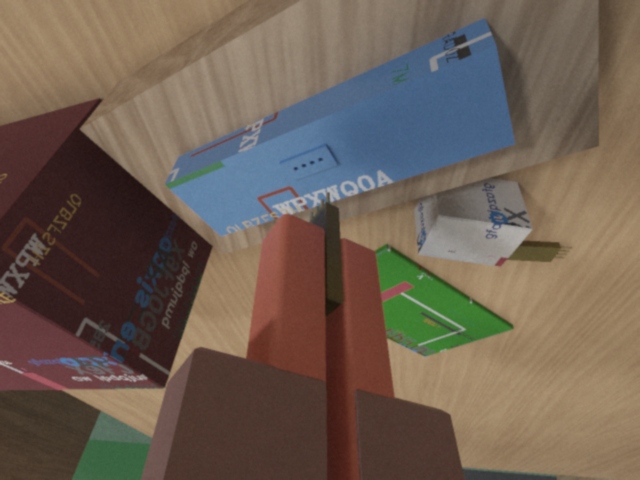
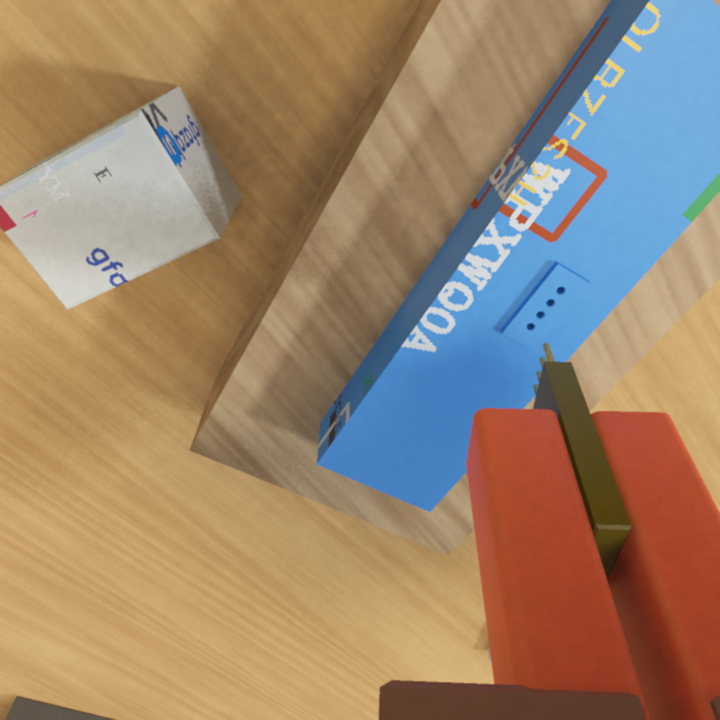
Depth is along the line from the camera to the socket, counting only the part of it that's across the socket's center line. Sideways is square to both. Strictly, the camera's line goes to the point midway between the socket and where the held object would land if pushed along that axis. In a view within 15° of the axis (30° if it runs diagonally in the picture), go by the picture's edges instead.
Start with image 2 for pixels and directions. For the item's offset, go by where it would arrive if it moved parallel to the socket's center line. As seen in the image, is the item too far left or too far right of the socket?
Too far left
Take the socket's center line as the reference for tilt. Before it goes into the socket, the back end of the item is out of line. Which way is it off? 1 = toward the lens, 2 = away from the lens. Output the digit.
2
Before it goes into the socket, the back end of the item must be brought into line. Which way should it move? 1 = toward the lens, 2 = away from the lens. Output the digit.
1
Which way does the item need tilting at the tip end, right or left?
Left
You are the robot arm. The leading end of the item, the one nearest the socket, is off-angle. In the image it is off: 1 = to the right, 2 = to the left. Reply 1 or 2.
1
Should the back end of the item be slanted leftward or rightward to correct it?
It should be slanted rightward.
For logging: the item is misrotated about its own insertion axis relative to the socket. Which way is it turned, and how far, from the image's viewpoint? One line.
counterclockwise 30 degrees
